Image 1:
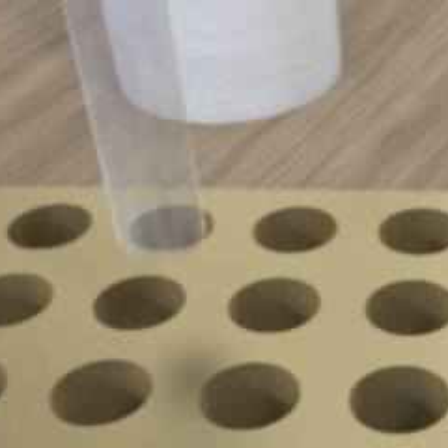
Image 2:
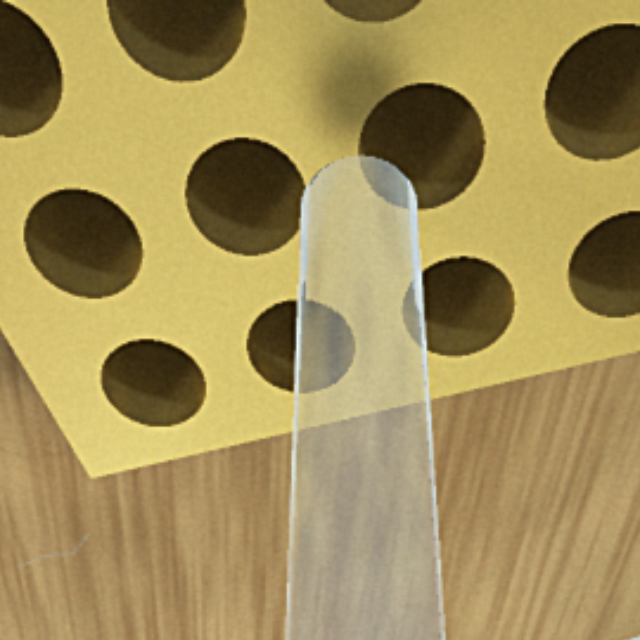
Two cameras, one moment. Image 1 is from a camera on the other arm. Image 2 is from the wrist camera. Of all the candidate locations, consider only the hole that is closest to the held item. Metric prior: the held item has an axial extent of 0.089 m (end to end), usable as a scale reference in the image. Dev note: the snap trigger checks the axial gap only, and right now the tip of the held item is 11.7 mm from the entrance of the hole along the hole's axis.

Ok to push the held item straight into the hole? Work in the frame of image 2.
No. Tilt the held item's rear end 3° towards the camera, pivoting on its tip. Shift the held item 7 mm right. Then guide it straight in.
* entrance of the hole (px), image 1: x=139, y=302
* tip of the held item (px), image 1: x=163, y=241
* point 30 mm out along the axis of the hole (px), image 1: x=87, y=106
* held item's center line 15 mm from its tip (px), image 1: x=142, y=135
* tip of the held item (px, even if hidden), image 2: x=358, y=206
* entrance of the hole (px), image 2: x=421, y=149
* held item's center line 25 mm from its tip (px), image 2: x=361, y=369
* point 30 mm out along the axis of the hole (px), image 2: x=434, y=312
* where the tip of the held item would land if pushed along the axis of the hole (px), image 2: x=358, y=148
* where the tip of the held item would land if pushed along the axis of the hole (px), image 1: x=180, y=310
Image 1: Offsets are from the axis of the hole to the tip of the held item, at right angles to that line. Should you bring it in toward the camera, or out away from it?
Out away from it
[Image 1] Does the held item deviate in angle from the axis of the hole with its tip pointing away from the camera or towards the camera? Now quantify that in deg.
3° towards
